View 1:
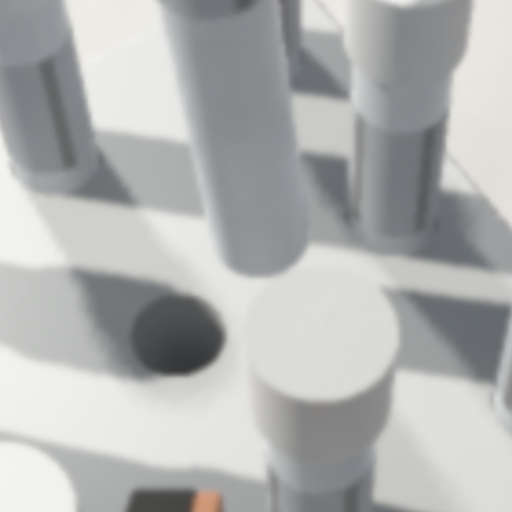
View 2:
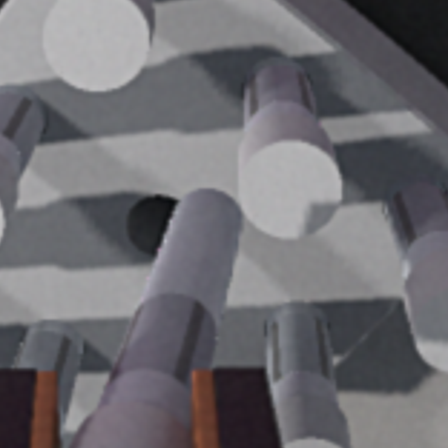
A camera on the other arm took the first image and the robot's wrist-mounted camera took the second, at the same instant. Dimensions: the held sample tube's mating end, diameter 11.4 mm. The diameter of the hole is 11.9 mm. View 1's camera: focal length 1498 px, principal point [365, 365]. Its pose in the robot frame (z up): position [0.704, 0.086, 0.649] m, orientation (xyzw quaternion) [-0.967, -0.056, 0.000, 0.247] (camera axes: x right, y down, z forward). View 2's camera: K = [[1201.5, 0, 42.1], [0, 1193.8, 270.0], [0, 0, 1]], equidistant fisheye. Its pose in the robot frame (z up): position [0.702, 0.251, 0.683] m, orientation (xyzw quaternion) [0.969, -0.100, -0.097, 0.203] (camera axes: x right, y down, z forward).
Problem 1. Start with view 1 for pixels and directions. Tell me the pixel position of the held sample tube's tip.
[262, 242]
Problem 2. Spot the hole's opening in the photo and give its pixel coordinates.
[178, 334]
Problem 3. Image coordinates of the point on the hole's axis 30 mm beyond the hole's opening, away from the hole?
[155, 194]
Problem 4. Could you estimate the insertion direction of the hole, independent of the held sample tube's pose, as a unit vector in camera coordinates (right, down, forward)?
[-0.03, 0.48, 0.88]
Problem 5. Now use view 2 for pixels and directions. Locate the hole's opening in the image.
[159, 226]
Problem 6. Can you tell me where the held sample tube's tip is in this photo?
[209, 219]
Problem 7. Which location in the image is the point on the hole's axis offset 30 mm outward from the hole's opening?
[148, 300]
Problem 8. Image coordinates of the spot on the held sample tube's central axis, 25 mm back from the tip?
[190, 280]
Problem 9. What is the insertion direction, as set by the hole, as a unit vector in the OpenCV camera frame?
[0.15, -0.41, 0.90]
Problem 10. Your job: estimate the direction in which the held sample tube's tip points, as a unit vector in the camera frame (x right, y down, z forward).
[0.23, -0.39, 0.89]
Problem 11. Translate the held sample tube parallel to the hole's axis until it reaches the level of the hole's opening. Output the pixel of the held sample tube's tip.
[210, 188]
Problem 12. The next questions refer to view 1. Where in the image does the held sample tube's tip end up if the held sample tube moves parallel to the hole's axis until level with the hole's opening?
[266, 305]
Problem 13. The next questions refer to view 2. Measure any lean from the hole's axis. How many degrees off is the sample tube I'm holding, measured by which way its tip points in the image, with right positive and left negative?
5°
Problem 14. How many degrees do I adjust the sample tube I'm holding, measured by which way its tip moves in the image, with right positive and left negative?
-5°
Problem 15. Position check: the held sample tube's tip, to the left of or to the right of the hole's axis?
right
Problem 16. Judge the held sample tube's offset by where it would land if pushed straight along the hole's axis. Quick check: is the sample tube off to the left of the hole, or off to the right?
It's off to the right.
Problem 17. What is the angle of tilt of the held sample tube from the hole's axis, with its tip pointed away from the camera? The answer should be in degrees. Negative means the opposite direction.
1
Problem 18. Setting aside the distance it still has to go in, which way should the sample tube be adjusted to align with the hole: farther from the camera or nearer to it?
Farther
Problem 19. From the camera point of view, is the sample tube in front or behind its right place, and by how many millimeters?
In front, 8.1 mm
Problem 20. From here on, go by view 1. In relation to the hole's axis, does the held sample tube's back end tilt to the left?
yes
